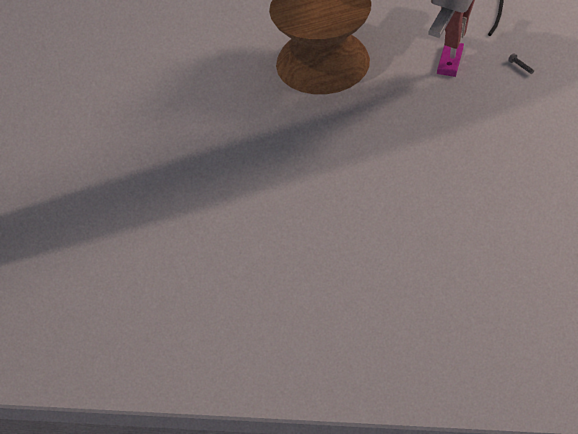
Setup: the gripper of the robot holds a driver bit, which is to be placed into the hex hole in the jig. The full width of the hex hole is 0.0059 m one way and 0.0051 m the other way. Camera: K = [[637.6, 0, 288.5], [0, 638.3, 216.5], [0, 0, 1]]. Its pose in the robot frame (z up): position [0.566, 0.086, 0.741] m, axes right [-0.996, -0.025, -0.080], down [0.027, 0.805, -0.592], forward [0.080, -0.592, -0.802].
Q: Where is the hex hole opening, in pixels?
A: (449, 63)
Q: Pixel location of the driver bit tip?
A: (452, 57)
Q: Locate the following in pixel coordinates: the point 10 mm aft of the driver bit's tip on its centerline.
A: (453, 49)
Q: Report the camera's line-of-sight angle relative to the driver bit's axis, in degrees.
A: 44°
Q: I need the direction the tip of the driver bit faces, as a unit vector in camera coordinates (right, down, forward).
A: [0.13, 0.50, 0.86]
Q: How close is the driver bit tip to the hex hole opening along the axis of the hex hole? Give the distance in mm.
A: 6.9 mm
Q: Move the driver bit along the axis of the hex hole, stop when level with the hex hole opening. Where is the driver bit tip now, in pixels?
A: (451, 62)
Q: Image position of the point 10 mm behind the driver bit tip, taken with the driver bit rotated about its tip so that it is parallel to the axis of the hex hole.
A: (453, 49)
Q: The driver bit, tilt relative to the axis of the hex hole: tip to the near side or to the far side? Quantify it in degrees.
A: Can't tell exactly from this view: somewhere between 12° to the near side and 23° to the far side. A closer look or another angle would help.
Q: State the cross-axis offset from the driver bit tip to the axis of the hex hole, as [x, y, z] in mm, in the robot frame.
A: [2.7, 0.9, 0.0]
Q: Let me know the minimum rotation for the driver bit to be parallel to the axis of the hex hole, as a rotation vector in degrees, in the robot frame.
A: [6, -3, 0]
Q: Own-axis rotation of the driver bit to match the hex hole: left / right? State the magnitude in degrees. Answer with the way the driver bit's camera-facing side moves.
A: Hard to tell from this view: somewhere between 23° left and 40° right. A closer look or another angle would help.
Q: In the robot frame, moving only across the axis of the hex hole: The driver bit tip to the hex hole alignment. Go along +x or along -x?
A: +x
